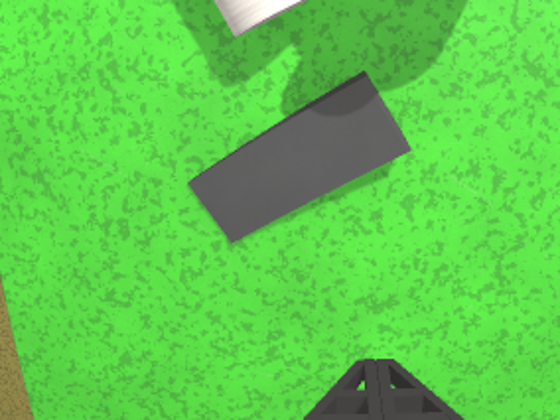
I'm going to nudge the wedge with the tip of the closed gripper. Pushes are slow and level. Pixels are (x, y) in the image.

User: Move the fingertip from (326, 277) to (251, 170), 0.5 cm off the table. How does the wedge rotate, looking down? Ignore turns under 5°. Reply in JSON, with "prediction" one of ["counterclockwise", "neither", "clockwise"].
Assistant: {"prediction": "clockwise"}
